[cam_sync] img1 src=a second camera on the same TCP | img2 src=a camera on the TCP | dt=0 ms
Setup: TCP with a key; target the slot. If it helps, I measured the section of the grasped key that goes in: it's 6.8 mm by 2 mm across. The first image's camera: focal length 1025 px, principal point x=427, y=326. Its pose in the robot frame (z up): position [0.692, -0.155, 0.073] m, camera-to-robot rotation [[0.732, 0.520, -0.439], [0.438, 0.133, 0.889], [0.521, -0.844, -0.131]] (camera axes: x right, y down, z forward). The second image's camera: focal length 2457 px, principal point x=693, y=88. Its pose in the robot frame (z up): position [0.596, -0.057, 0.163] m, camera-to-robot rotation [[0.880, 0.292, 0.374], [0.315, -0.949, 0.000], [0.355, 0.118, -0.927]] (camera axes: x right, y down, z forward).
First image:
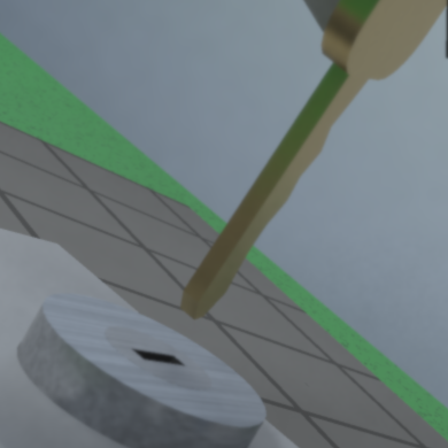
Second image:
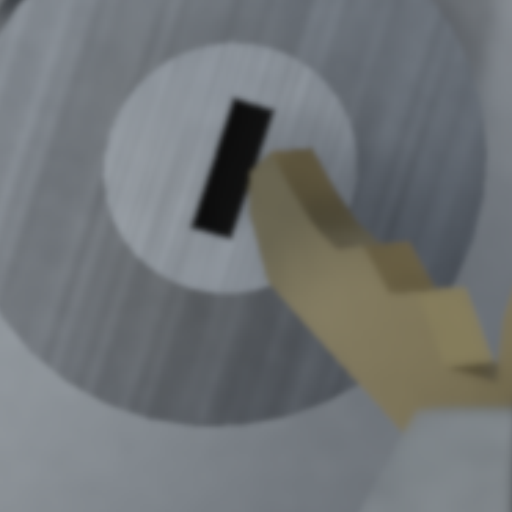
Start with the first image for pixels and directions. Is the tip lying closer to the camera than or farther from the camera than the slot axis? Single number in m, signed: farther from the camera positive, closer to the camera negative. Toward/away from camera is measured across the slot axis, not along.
0.000
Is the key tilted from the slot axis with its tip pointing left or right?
Left
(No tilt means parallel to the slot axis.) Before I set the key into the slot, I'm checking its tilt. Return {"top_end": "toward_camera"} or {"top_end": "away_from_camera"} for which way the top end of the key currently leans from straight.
{"top_end": "toward_camera"}
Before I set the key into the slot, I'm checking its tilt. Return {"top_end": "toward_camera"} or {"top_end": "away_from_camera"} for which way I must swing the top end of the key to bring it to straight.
{"top_end": "away_from_camera"}
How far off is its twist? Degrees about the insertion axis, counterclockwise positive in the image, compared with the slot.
+20
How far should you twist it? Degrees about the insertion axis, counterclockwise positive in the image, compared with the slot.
-20
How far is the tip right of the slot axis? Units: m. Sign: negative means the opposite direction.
0.001
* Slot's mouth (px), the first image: x=159, y=357
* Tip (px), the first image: x=191, y=312
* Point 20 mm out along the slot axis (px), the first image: x=250, y=200
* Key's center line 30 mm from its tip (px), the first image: x=344, y=82
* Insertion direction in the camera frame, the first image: [-0.52, 0.84, 0.13]
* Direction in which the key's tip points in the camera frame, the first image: [-0.58, 0.76, 0.31]
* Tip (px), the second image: x=270, y=191
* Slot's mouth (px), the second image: x=232, y=168
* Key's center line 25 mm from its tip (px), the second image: x=464, y=389
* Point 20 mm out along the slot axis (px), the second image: x=316, y=237
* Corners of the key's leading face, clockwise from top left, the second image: x=250, y=173, x=291, y=169, x=290, y=209, x=249, y=213
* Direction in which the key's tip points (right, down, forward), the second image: [-0.45, -0.28, 0.85]
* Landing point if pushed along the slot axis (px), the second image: x=245, y=172
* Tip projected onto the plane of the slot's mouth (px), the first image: x=163, y=361
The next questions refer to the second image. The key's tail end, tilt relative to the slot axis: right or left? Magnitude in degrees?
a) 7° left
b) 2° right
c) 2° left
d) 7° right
d
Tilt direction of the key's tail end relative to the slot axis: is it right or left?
Right
